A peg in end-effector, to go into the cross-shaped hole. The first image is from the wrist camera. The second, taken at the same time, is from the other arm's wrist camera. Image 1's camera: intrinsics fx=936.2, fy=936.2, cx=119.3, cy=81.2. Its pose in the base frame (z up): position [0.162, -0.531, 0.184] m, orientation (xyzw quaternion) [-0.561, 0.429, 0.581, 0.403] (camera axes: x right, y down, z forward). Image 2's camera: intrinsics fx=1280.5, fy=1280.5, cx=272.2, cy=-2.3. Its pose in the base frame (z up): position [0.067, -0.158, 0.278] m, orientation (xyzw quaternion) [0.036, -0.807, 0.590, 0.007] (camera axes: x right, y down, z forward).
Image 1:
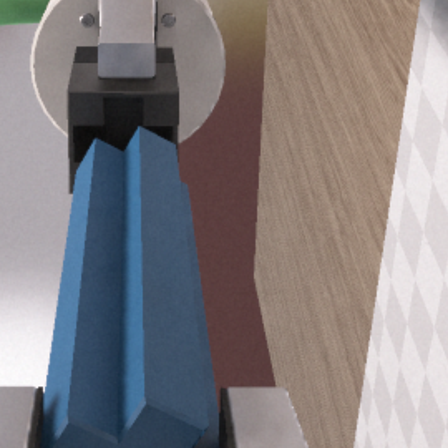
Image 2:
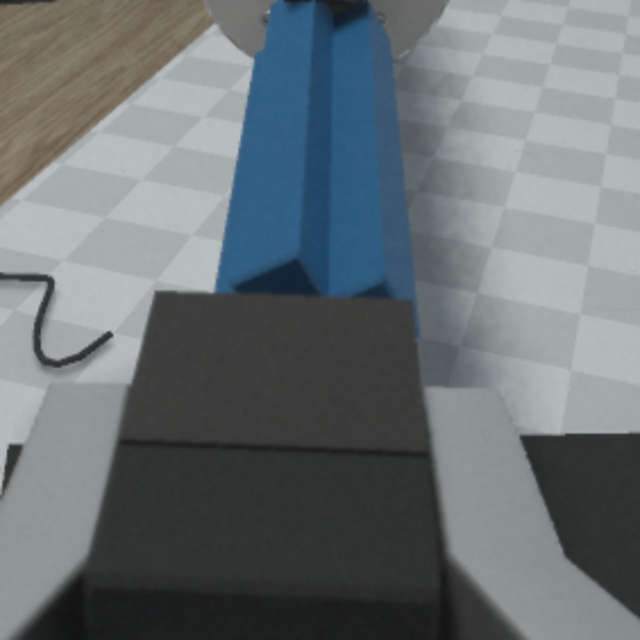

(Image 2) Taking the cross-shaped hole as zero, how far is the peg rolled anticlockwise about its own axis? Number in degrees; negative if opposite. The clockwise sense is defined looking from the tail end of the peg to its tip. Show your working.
Across its tip, its midline runs from (226, 384) to (398, 310)
Matched to the cross-shaped hole, that would run from (214, 344) to (408, 351)
So it's rolled about 29° clockwise
Answer: -29
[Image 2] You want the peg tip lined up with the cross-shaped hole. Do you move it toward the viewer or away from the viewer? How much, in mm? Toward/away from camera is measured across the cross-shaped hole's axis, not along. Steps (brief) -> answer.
Image 2: tip at (311, 347), cross-shaped hole at (281, 401)
Image 1: tip at (132, 177), cross-shaped hole at (123, 144)
Let g be the gap along the axis, d the offset away from image 2's camera, and s the offset to the right in image 2
s ≈ 3.3 mm
In image 2 it looks 7.1 mm out along the axis: 0.6 g - 0.8 d + 0.01 s = 7.1
In image 1 it looks 2.5 mm across the axis (right is positive): 1.0 d + 0.06 s = 2.5
Solving: g = 14.8 mm, d = 2.3 mm
Answer: toward, 2.3 mm
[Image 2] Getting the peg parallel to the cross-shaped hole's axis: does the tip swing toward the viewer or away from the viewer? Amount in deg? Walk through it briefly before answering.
Tip at (311, 347)
50 mm back along its center line: (317, 175)
If it were straight, that would be at (317, 175)
The difference has a component of 0.0 px away from the viewer
At about 5.3 px/mm, that's 0.0 / 5.3 = 0.0 mm
Its tail end leans asin(0.0 / 50) = 0° that way
Answer: 0°
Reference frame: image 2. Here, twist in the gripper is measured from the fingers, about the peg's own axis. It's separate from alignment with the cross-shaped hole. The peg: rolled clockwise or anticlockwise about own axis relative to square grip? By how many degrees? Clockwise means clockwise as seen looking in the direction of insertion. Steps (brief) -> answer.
Across its tip, its midline runs from (226, 384) to (398, 310)
Square in the fingers, that would run from (214, 344) to (408, 351)
So it's rolled about 29° clockwise
Answer: clockwise, 29°
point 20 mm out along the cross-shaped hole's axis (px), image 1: (122, 173)
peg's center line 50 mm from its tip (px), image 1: (131, 273)
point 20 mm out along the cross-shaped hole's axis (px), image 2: (288, 309)
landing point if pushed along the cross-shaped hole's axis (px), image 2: (308, 419)
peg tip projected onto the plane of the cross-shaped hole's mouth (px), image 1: (132, 155)
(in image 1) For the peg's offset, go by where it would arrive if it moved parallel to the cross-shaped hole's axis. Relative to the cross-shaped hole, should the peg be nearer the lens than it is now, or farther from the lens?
Nearer
